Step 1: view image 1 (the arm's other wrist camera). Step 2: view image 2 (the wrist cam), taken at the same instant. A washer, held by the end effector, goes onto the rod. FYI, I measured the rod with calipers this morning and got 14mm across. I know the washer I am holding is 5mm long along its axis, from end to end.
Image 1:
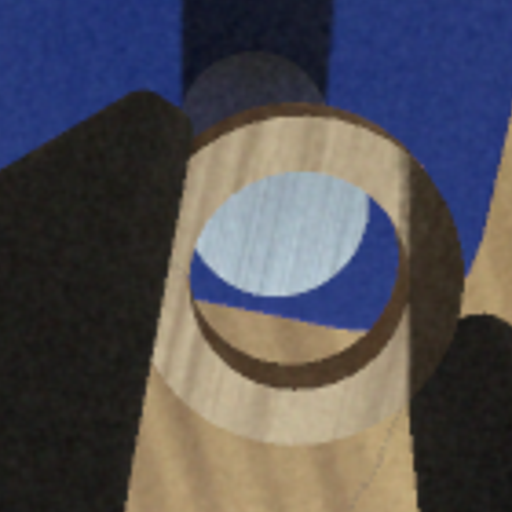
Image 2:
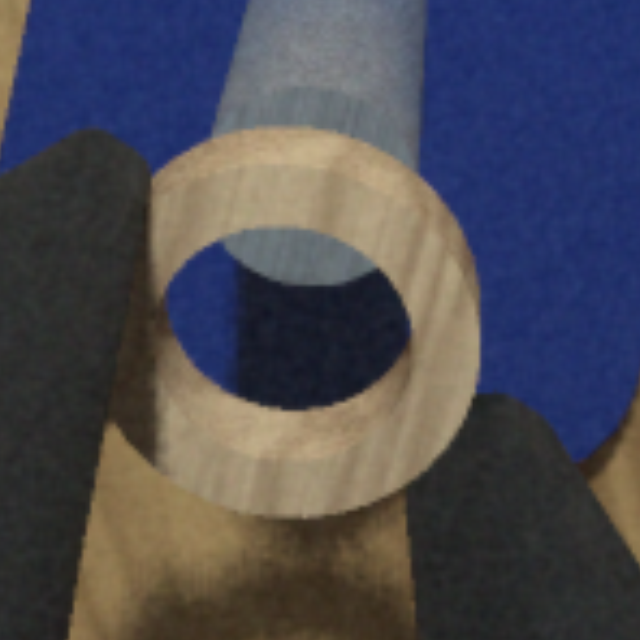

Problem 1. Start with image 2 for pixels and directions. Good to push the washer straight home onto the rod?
Yes. It's lined up and straight, so push it straight on.
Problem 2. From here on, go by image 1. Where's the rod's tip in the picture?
(277, 206)
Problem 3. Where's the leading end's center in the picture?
(293, 259)
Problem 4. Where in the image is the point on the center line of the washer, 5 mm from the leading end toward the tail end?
(299, 279)
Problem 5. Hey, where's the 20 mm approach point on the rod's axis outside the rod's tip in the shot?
(298, 276)
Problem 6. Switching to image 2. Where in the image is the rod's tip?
(309, 188)
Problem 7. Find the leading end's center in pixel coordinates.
(290, 298)
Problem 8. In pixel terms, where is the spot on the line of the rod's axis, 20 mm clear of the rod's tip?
(284, 340)
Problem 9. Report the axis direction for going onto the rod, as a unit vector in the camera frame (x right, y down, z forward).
[0.08, -0.28, 0.96]
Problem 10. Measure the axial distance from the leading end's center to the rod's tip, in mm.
15.3
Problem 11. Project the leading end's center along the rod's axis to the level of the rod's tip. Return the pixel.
(308, 186)
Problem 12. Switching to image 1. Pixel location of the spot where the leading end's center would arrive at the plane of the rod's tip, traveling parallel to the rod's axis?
(278, 207)
